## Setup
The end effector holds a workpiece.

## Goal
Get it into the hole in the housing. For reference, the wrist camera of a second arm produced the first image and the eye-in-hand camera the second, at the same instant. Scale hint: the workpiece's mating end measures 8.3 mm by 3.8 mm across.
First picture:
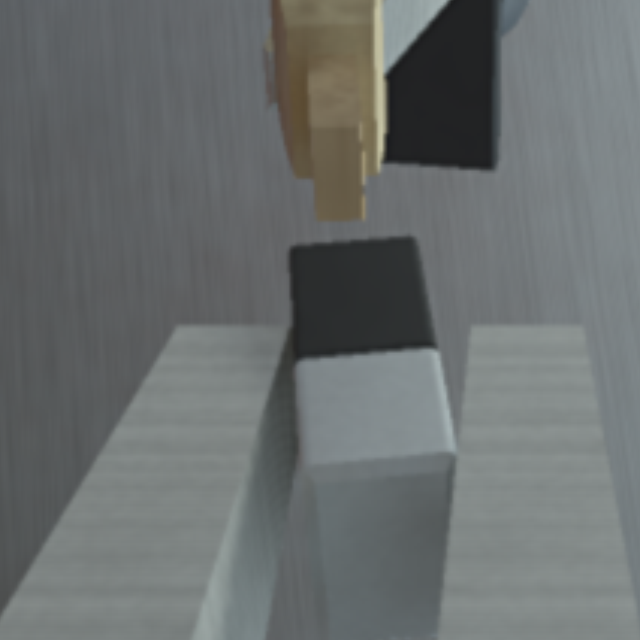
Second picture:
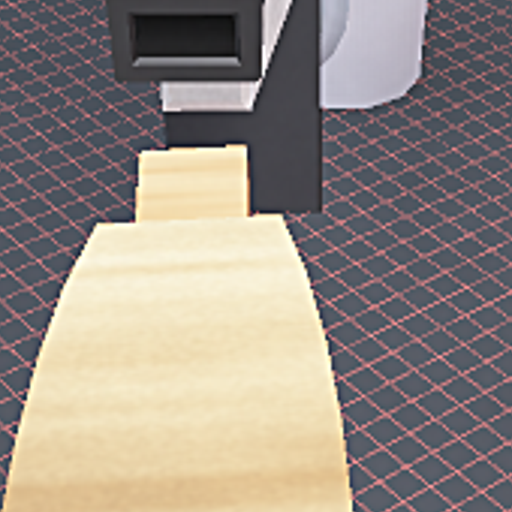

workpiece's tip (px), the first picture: (338, 174)

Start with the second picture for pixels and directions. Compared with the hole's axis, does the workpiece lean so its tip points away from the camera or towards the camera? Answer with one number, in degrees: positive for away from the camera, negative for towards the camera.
1
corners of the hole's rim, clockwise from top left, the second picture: (133, 19), (233, 18), (235, 60), (137, 60)
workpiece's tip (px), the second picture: (195, 168)

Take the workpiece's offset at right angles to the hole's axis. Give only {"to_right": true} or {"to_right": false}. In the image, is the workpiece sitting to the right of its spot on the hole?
{"to_right": true}

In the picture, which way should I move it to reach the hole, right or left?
left
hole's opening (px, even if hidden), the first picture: (359, 325)
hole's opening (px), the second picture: (185, 39)

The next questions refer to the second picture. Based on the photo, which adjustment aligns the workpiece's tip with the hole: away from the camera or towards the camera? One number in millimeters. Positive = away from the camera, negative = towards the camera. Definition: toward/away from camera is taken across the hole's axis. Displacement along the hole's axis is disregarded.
-0.1
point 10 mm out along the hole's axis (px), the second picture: (179, 105)
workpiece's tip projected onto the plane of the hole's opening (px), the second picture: (205, 43)
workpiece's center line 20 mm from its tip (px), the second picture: (191, 329)
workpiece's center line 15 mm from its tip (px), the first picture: (332, 84)
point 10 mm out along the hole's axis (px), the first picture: (351, 249)

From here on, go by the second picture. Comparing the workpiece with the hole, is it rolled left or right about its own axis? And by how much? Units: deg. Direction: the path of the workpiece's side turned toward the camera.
2° left
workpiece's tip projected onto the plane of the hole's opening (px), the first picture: (352, 303)

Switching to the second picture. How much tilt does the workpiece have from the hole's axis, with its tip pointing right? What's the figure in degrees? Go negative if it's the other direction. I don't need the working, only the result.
-2
